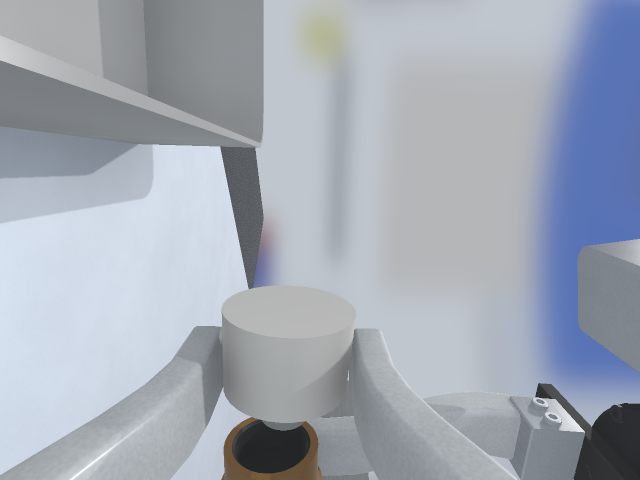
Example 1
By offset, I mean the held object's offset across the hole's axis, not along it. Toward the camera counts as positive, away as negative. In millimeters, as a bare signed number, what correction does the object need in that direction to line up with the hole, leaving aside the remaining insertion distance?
0.8
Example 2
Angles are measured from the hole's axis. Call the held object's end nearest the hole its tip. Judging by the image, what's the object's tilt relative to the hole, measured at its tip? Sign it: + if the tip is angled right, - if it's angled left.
-3°
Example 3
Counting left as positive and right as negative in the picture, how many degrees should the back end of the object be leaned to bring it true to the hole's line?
3°
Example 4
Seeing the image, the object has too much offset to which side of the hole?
The right
